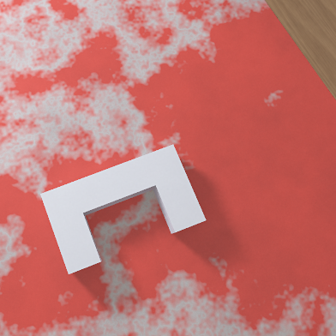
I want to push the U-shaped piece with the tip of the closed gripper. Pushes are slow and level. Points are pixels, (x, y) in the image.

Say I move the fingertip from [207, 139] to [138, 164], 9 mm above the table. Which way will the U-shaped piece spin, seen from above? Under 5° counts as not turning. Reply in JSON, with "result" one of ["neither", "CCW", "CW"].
{"result": "CCW"}
